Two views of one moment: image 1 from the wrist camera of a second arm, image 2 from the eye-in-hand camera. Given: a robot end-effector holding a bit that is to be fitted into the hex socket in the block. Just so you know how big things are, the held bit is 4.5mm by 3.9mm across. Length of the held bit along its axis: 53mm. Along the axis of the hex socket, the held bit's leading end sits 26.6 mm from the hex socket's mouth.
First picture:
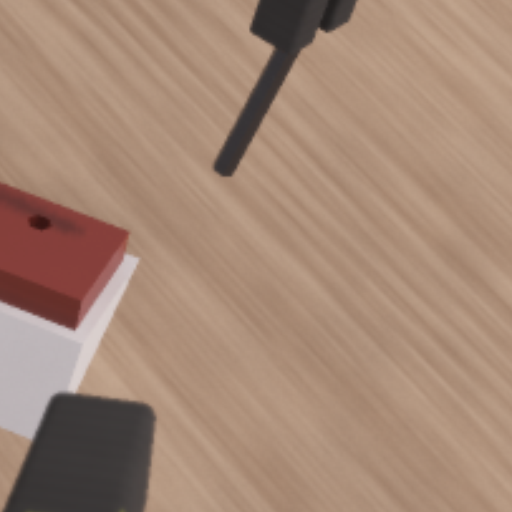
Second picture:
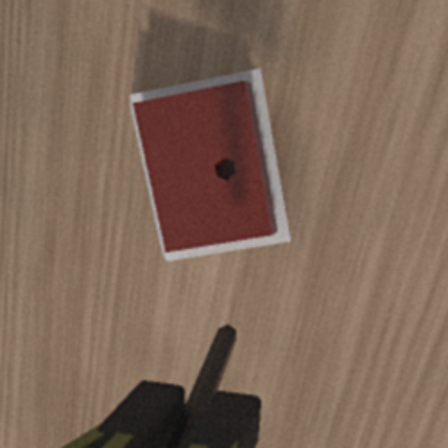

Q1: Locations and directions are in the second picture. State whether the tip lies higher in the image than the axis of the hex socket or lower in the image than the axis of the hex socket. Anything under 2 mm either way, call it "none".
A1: lower
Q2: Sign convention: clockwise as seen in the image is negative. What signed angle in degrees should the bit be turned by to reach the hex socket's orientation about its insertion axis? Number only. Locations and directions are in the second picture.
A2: 15.6
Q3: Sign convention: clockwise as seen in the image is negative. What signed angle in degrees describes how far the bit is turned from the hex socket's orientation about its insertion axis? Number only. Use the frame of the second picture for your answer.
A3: -15.6
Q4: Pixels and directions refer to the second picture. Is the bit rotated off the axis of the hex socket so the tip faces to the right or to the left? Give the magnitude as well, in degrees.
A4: 3.3 degrees left
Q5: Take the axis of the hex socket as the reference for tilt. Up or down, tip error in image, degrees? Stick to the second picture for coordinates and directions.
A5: Up 10.4°
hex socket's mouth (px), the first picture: (39, 222)
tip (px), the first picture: (222, 170)
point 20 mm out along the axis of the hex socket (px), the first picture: (55, 140)
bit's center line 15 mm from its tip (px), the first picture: (255, 108)
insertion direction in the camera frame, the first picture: [-0.18, 0.76, 0.63]
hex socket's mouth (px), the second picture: (225, 169)
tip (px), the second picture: (227, 333)
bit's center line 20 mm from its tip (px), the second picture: (210, 376)
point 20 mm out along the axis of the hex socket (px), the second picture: (202, 172)
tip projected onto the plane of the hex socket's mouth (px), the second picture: (252, 307)
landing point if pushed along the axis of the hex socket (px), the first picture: (191, 280)
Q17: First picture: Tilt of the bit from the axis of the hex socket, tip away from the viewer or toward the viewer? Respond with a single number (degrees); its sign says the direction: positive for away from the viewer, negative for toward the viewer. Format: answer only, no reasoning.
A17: +1.0
